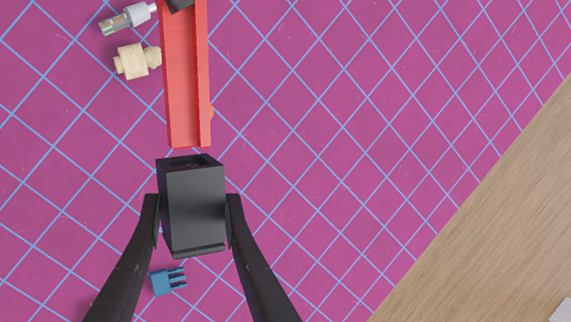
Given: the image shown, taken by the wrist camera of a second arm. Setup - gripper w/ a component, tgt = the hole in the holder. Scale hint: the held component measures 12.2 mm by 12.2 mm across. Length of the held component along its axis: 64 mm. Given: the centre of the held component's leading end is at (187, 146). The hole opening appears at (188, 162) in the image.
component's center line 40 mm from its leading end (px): (180, 12)
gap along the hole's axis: 5.4 mm
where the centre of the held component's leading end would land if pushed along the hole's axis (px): (188, 162)
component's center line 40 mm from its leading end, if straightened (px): (179, 12)
